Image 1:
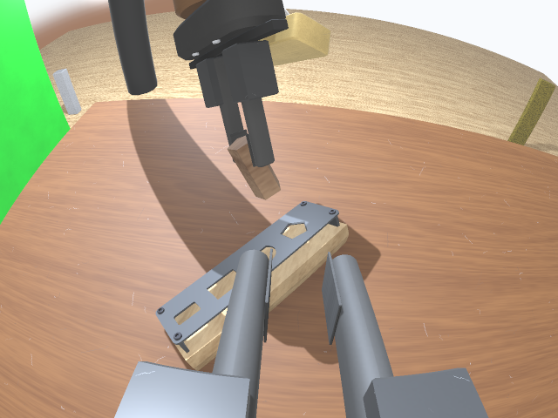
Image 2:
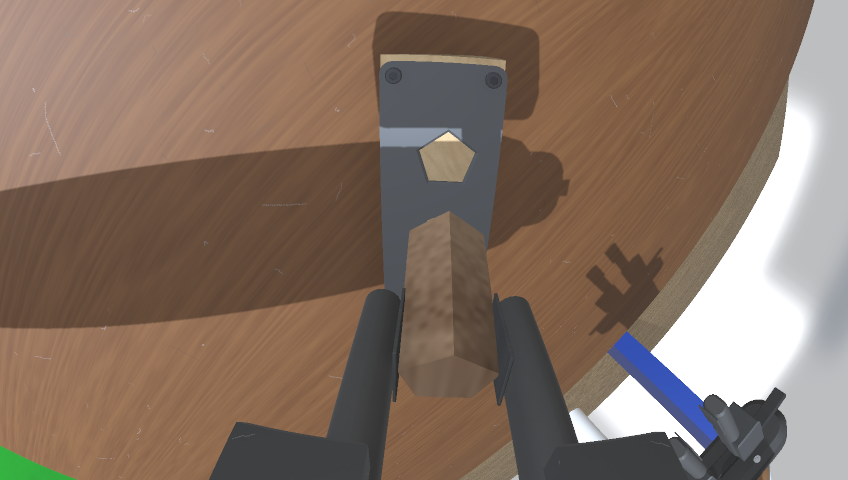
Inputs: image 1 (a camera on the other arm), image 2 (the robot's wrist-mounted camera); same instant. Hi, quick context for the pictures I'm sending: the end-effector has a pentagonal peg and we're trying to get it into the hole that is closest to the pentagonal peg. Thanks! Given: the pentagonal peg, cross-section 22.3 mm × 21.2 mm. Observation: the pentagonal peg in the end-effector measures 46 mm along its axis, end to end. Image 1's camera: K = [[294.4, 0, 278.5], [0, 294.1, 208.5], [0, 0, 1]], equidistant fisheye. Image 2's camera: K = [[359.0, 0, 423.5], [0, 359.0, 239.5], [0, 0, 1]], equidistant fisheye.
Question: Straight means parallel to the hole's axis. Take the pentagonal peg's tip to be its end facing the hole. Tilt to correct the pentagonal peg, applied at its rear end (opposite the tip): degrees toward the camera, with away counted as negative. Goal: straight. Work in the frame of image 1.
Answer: -5°
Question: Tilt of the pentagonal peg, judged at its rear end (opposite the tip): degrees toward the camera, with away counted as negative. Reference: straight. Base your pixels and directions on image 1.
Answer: 5°
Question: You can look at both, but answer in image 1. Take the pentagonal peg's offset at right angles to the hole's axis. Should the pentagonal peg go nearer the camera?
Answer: No
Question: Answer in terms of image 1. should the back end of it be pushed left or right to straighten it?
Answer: right
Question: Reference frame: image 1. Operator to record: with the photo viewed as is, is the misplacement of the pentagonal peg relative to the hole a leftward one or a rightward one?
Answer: Leftward
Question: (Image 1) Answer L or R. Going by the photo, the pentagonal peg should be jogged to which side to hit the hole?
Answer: R
